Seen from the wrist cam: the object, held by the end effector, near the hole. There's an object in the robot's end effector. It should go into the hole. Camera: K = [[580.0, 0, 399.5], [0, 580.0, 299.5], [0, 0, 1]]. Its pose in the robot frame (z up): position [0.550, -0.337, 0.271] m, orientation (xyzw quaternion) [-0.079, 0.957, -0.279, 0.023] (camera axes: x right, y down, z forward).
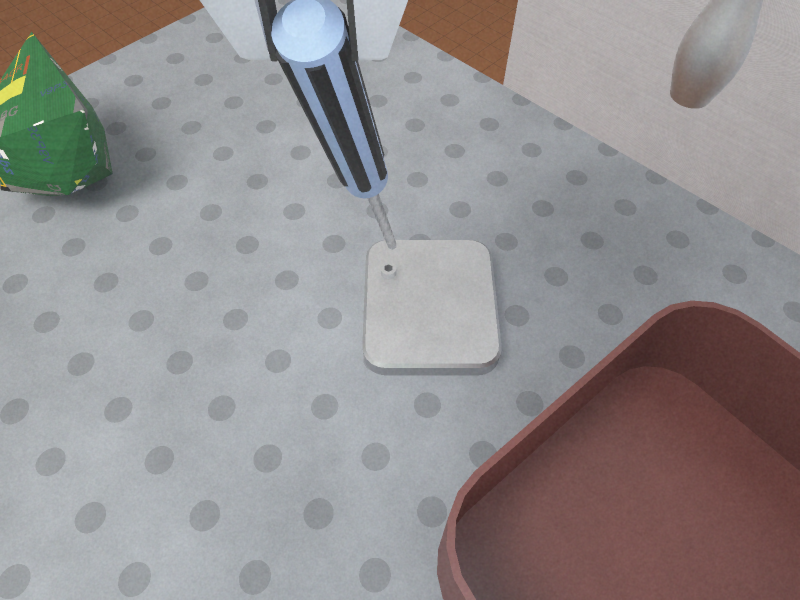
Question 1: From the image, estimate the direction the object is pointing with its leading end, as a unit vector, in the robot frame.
[-0.03, -0.38, -0.92]

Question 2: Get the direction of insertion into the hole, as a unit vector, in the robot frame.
[0.00, 0.00, -1.00]

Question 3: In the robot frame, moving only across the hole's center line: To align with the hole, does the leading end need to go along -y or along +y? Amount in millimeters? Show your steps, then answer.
Move right ≈ -2.1 mm, along [-0.98, -0.19, 0.00]
Move farther from the camera ≈ 1.0 mm, along [0.19, -0.98, 0.00]
y: -2.1 × -0.19 + 1.0 × -0.98 = -0.6 mm
Answer: 0.6 mm -y

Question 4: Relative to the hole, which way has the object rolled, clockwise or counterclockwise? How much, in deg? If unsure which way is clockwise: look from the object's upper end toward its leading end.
Can't tell exactly from this view: probably between 24° clockwise and 9° counterclockwise. A closer look or another angle would help.

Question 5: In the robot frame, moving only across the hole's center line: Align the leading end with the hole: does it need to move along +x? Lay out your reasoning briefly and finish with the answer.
Move right ≈ -2.1 mm, along [-0.98, -0.19, 0.00]
Move farther from the camera ≈ 1.0 mm, along [0.19, -0.98, 0.00]
x: -2.1 × -0.98 + 1.0 × 0.19 = 2.2 mm
Answer: Yes

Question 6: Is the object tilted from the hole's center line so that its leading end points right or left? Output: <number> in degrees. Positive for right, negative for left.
6

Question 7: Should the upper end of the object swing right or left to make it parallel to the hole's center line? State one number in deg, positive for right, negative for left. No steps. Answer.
6

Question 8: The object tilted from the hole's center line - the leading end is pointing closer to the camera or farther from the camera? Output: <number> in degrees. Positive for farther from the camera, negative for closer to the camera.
22

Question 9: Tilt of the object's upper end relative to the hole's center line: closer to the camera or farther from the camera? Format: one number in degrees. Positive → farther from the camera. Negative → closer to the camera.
-22
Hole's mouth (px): (388, 268)
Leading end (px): (392, 245)
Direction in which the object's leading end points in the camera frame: [0.09, 0.18, 0.98]
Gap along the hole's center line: 18.7 mm
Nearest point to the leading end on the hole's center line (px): (387, 243)
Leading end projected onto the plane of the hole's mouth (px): (392, 269)
